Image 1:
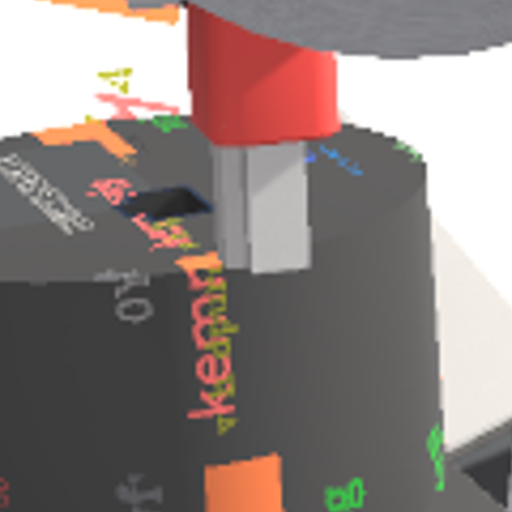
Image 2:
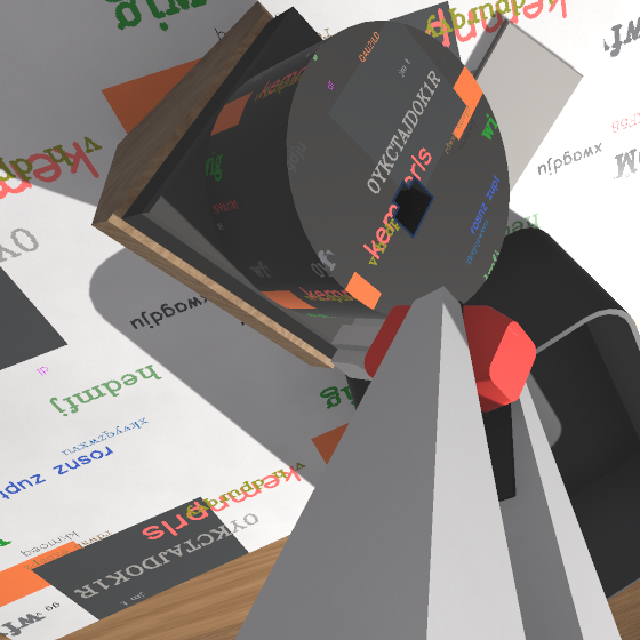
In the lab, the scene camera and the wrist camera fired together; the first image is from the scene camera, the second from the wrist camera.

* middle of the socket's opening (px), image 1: [169, 203]
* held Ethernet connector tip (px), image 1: [269, 260]
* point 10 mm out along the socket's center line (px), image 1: [162, 123]
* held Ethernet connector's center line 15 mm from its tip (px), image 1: [263, 129]
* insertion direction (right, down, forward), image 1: [0.11, 0.92, 0.37]
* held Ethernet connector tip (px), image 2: [352, 347]
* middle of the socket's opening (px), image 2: [413, 207]
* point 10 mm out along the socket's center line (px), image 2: [441, 202]
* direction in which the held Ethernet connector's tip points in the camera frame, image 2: [-0.76, -0.01, 0.65]
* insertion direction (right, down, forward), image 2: [-0.73, -0.01, 0.68]
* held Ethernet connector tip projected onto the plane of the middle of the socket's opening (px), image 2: [344, 347]
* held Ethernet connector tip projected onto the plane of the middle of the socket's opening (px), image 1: [271, 286]
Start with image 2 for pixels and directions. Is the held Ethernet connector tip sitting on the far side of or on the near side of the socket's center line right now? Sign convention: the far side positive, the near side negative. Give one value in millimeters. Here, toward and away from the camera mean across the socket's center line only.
-23.8
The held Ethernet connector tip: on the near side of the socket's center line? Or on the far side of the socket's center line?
near side
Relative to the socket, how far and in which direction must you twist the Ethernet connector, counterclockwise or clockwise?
Twist it 5° counterclockwise.
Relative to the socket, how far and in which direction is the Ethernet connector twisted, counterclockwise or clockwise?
It's twisted 5° clockwise.
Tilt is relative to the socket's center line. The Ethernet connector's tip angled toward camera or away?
toward
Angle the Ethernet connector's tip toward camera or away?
away
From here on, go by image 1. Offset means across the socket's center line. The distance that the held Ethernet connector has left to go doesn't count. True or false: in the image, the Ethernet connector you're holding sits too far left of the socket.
False
